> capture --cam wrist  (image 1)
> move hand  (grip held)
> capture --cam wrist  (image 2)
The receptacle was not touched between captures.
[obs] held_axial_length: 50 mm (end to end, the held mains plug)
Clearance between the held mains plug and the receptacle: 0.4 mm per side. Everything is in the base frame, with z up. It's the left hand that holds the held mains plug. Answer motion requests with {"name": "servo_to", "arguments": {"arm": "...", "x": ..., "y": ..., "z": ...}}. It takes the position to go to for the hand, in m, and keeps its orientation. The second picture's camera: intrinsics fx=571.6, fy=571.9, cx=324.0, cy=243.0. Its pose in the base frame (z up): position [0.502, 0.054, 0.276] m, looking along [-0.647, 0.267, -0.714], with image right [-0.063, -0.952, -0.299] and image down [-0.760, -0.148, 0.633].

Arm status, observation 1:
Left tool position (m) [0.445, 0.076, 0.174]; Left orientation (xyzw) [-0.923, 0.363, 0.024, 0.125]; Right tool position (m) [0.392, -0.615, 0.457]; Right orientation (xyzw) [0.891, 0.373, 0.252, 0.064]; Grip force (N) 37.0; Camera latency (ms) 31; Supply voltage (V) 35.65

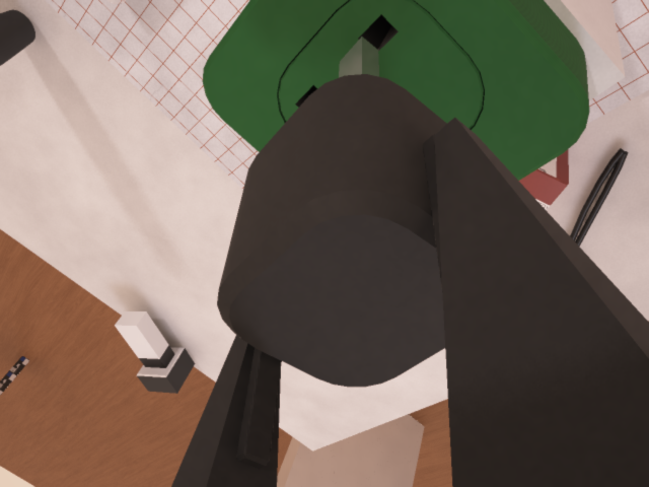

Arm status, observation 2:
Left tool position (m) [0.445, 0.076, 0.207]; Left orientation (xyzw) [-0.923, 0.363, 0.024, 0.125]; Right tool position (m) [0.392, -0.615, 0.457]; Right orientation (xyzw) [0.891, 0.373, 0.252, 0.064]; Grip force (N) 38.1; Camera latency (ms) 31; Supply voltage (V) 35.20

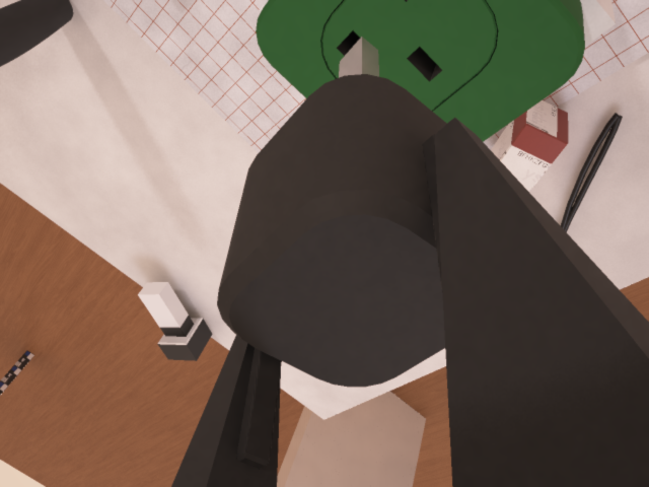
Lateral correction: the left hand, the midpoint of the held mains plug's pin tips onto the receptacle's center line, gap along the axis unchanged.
{"name": "servo_to", "arguments": {"arm": "left", "x": 0.444, "y": 0.075, "z": 0.207}}
